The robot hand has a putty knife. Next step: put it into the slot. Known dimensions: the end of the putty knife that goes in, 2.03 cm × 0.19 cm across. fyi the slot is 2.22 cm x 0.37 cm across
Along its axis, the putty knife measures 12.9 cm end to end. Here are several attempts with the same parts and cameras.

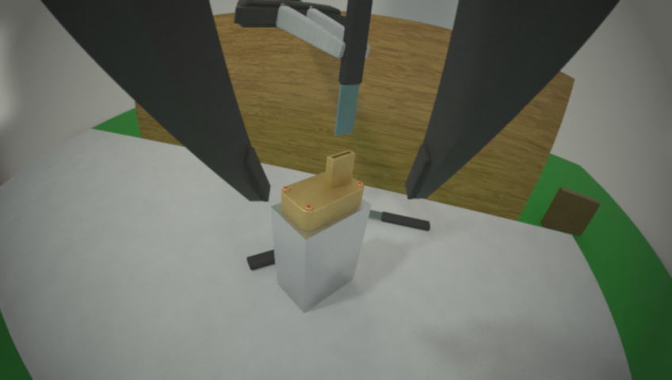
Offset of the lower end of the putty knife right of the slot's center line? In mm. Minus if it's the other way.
-0.4

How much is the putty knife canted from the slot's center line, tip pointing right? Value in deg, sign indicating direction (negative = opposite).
0.0

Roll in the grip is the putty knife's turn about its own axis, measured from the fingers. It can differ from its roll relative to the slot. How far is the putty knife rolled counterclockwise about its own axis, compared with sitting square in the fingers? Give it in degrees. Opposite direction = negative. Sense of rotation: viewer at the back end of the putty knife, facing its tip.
8.8

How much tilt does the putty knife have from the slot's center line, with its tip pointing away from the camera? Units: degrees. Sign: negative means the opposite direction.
0.0

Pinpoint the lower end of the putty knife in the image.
(343, 133)

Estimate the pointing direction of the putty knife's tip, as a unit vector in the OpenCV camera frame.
[-0.10, 0.83, 0.55]

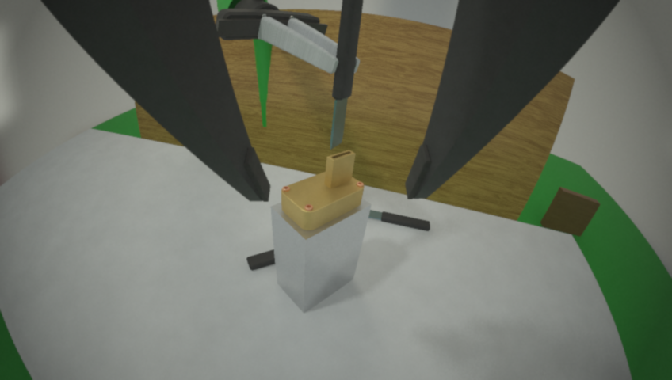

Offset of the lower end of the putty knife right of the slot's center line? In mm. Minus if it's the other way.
-5.7

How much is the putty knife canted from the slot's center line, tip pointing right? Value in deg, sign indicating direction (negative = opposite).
0.0

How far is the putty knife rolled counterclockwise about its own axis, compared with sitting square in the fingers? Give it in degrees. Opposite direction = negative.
19.3

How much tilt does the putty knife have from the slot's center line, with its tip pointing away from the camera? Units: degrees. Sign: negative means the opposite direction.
0.0

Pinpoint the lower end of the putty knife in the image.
(336, 145)

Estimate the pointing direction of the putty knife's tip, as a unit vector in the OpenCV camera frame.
[-0.10, 0.83, 0.55]

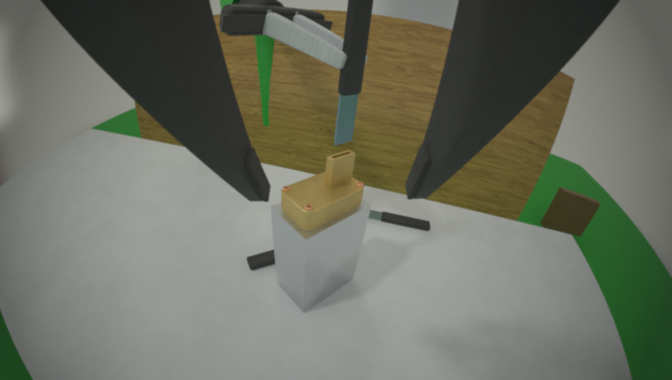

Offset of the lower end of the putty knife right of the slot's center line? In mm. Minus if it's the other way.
0.0

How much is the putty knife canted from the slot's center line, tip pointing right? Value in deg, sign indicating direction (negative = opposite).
0.0

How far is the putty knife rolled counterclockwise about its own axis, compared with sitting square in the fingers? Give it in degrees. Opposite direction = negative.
0.0

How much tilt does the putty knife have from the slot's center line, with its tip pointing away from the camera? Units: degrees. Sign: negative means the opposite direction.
0.0

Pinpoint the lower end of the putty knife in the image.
(343, 142)

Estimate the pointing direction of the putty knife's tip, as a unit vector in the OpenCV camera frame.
[-0.10, 0.83, 0.55]
